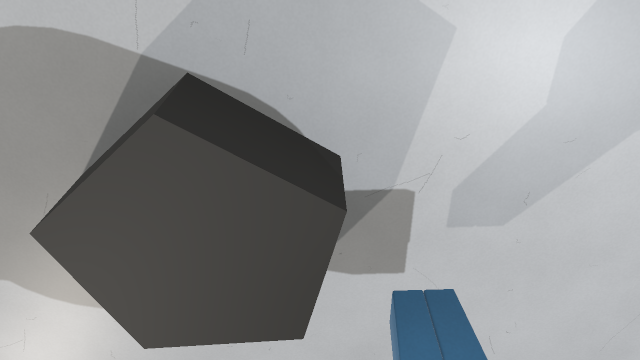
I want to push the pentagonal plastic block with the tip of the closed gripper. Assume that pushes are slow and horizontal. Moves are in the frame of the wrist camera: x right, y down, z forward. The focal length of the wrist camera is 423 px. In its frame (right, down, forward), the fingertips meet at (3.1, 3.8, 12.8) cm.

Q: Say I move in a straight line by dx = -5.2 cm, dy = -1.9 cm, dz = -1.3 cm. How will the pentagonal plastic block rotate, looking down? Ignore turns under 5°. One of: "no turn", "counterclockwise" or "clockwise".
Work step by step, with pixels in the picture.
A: The push goes from (420, 306) to (239, 250).
In the picture, it goes mostly left.
The center of mass is at (209, 228). Projected to the push's height, it's at (205, 239).
The push's line passes through the center of mass.
Pushing left, through the center of mass, slides it with almost no turn.
Answer: no turn
